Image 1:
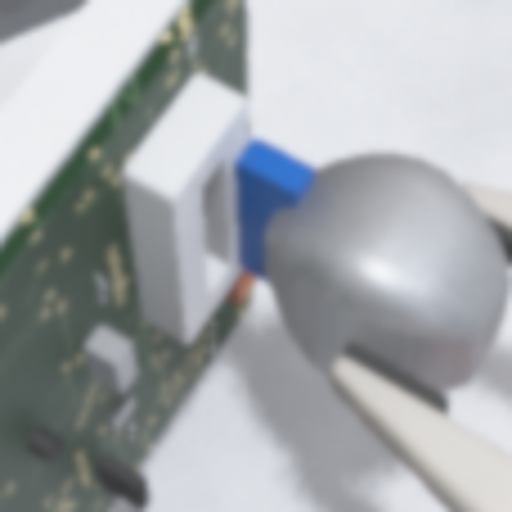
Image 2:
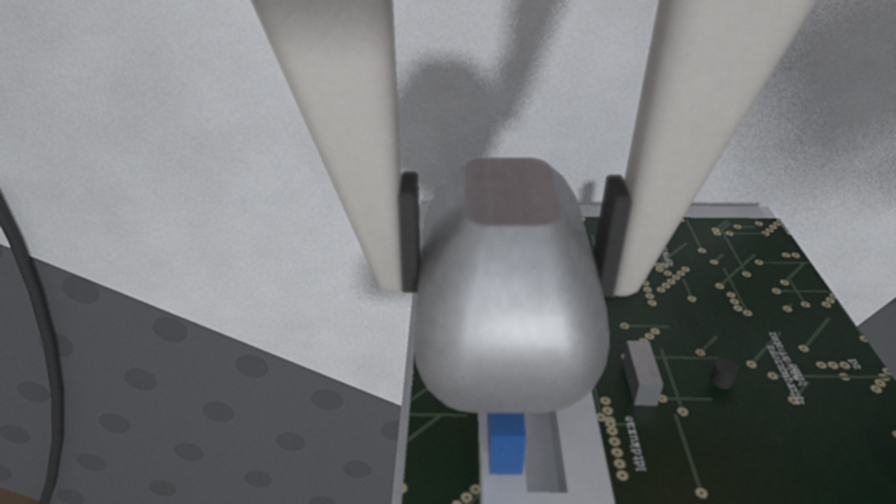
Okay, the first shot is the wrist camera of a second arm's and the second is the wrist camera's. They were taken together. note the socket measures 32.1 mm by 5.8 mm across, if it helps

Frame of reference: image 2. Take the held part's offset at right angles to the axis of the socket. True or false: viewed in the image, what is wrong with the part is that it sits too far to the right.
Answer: False
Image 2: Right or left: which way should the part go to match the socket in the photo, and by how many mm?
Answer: Right, 6.0 mm
